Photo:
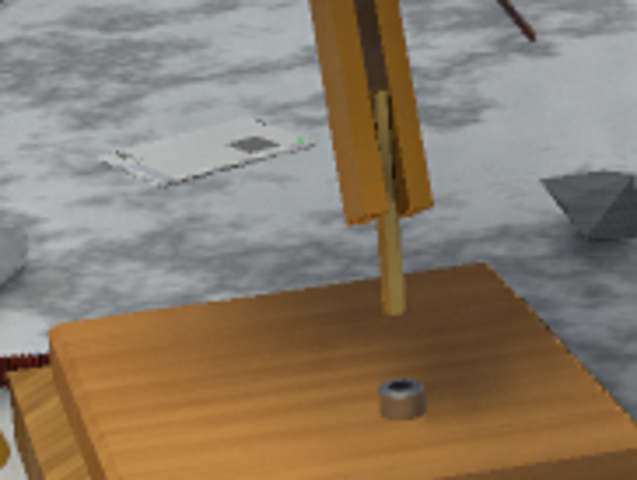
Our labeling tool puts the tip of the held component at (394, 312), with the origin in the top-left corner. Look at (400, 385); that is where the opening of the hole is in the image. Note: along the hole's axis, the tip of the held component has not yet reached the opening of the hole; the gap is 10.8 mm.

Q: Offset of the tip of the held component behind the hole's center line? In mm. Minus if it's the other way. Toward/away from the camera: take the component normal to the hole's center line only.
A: -0.1
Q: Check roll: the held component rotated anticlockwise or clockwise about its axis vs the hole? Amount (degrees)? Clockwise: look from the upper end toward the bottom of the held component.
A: Unclear from this view: probably between 50 degrees clockwise and 19 degrees anticlockwise. A closer look or another angle would help.
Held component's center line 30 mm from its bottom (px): (379, 101)
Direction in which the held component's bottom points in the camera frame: [0.10, 0.97, 0.23]
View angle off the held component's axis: 69 degrees
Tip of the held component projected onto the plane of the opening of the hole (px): (400, 386)
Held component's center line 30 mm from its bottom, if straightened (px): (378, 101)
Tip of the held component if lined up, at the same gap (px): (395, 311)
